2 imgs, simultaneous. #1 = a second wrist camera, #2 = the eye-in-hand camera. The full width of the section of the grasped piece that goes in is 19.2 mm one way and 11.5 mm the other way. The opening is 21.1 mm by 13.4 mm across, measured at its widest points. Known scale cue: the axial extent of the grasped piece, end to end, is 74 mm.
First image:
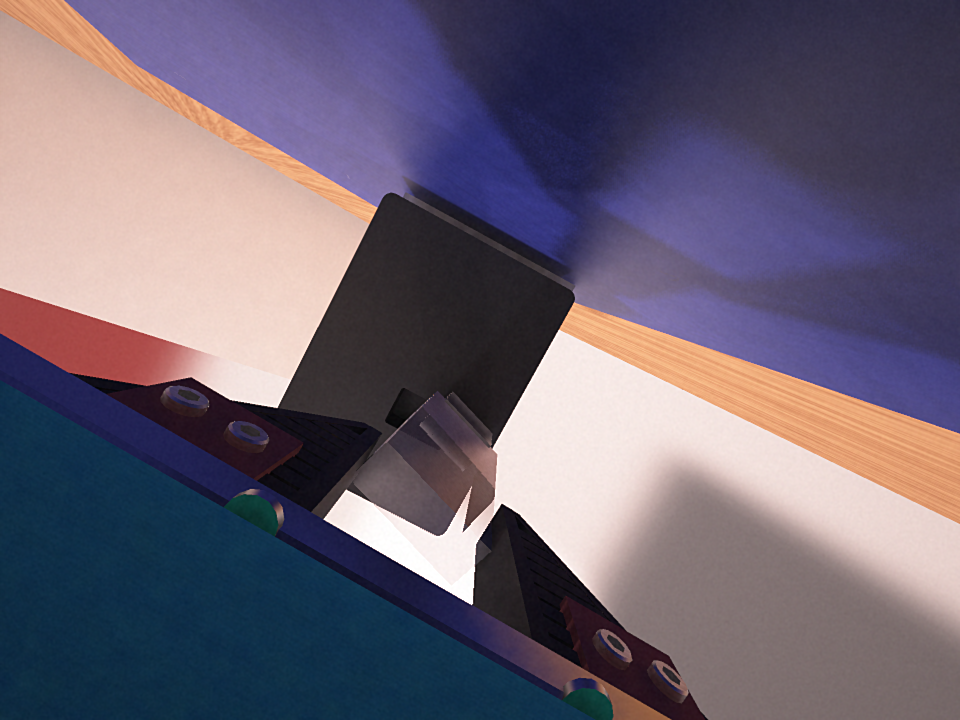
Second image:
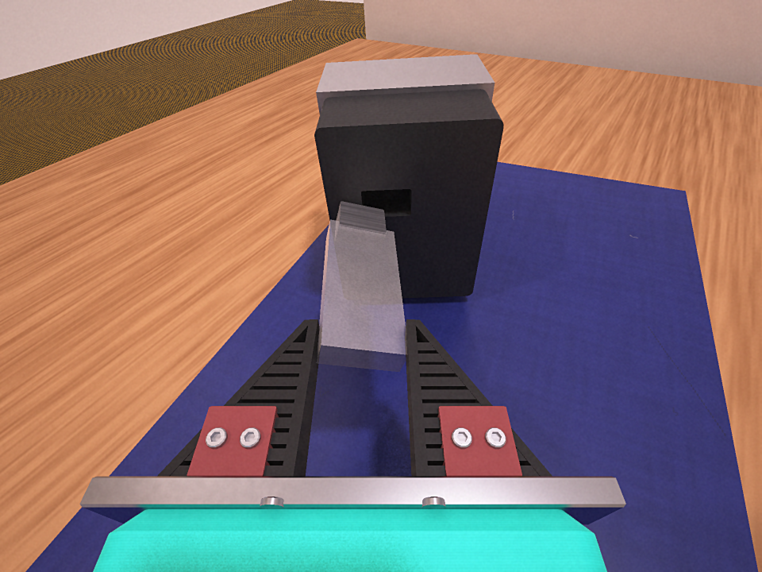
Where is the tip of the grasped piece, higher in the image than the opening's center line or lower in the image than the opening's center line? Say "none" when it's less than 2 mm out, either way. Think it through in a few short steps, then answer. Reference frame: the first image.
Tip at x=460, y=423, opening at x=421, y=419
Gap along the axis ≈ 0.7 mm
Pushed straight in, it lands at x=460, y=423
Its miss has a component of 3.7 px down in the image
Scale that way ≈ 2.93 px/mm
Offset = 3.7 / 2.93 = 1.3 mm
Answer: none
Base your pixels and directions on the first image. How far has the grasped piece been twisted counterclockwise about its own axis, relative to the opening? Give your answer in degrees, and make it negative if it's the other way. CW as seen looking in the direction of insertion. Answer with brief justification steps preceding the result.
Across its tip, its midline runs from x=441, y=403 to x=479, y=443
Matched to the opening, that would run from x=436, y=410 to x=484, y=436
So it's rolled about 18° clockwise
Answer: -18
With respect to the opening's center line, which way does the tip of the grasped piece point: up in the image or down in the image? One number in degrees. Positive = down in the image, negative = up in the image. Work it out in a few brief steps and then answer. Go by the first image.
Tip at x=460, y=423
50 mm back along its center line: x=439, y=471
If it were straight, that would be at x=449, y=476
The difference has a component of 5.3 px up in the image
At about 4.28 px/mm, that's 5.3 / 4.28 = 1.2 mm
Its back end leans asin(1.2 / 50) = 1° that way, so its tip points down in the image
Answer: 1
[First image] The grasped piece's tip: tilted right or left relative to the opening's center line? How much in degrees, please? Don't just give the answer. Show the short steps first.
Tip at x=460, y=423
50 mm back along its center line: x=439, y=471
If it were straight, that would be at x=449, y=476
The difference has a component of 10.4 px left
At about 4.41 px/mm, that's 10.4 / 4.41 = 2.4 mm
Its back end leans asin(2.4 / 50) = 3° that way, so its tip points right
Answer: 3 degrees right
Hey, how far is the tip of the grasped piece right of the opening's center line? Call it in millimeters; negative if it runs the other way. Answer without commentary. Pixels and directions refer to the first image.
13.1
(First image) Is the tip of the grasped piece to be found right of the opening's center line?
yes
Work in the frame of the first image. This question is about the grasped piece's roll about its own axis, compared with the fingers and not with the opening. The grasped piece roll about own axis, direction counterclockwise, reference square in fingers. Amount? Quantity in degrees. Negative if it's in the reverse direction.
-15
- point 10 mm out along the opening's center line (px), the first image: x=416, y=426
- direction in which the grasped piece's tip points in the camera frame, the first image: [0.05, -0.08, 1.00]
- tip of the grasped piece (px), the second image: x=359, y=215
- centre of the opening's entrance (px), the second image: x=386, y=203
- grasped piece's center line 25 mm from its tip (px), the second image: x=360, y=253
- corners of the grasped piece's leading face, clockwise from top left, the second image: x=341, y=201, x=382, y=209, x=376, y=229, x=336, y=221
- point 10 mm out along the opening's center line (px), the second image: x=386, y=217
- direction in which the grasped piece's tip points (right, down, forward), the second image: [-0.05, -0.72, 0.70]
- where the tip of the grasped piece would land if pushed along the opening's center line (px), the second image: x=359, y=214
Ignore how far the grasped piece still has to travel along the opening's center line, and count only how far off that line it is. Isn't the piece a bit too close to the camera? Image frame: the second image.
No
